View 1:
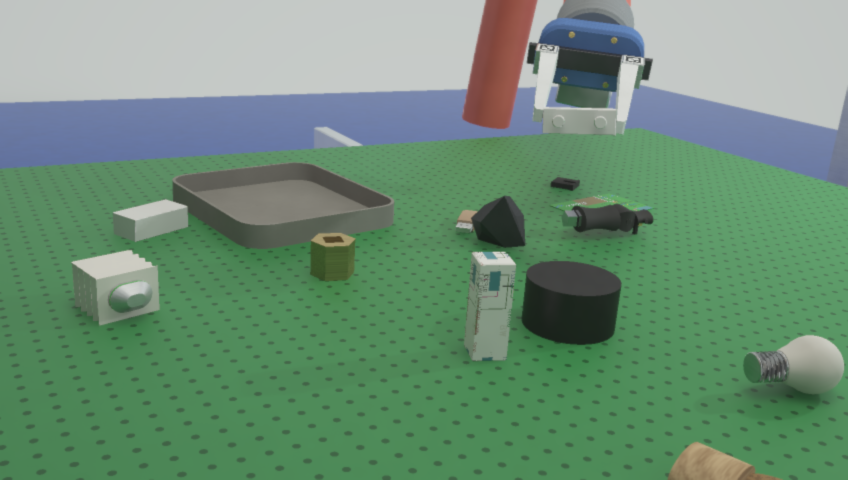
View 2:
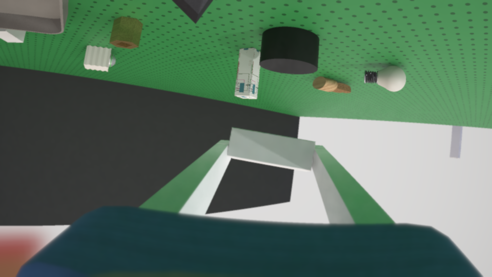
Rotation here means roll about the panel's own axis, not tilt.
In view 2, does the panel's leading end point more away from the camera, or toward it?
away
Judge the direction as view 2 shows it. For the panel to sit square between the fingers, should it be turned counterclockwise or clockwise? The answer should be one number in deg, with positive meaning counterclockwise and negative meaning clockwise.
7.0
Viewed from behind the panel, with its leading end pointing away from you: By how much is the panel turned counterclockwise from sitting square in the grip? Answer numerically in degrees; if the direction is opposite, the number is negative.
-7.0
